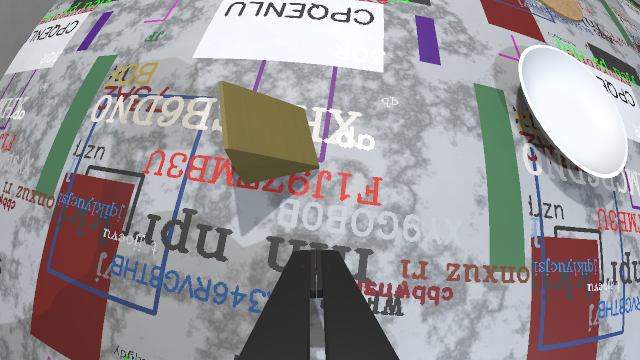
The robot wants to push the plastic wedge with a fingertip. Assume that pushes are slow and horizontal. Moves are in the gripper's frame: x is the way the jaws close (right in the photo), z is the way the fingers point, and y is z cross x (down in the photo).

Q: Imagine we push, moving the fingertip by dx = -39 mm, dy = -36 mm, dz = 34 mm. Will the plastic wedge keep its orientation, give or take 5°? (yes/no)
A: no
